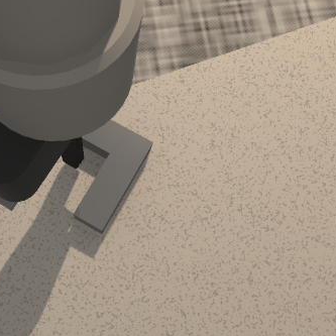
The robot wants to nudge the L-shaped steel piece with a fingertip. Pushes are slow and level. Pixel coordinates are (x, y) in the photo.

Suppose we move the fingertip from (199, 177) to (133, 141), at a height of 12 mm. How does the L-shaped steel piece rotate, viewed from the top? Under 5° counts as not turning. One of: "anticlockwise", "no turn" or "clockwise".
anticlockwise
